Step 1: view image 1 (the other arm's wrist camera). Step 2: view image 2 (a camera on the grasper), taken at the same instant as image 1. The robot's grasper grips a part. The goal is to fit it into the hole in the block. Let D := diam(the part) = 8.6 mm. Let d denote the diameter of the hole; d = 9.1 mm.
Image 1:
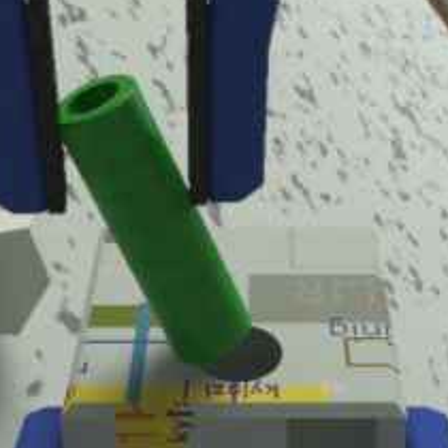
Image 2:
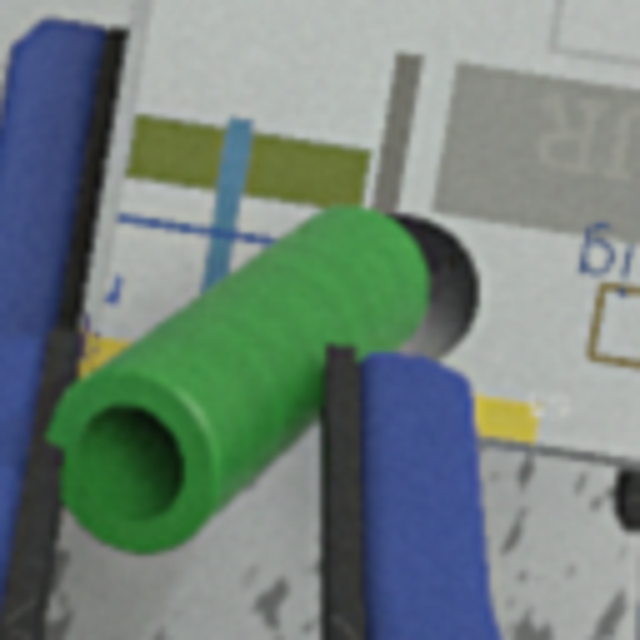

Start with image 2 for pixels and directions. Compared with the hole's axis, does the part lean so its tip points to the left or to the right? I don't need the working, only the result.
Right

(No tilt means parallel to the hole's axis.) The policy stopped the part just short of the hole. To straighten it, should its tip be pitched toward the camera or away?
Its tip should be pitched toward the camera.

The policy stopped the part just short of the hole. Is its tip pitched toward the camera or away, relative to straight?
Its tip is pitched away from the camera.

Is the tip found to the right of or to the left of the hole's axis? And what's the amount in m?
Left, 0.0024 m

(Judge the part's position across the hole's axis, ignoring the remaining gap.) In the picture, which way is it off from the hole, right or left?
left

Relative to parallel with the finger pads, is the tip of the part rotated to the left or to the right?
Right

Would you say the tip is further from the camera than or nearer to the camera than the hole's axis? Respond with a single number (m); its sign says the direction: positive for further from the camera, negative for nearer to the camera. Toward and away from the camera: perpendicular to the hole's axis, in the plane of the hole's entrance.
-0.0014
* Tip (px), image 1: (212, 333)
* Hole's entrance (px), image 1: (238, 352)
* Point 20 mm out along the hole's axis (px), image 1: (237, 185)
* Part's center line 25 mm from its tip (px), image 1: (112, 136)
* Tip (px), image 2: (354, 282)
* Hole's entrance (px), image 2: (398, 292)
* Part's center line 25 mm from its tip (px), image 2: (170, 430)
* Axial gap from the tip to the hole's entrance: 0.0017 m
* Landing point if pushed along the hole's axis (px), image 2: (353, 271)
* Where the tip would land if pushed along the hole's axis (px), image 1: (212, 347)
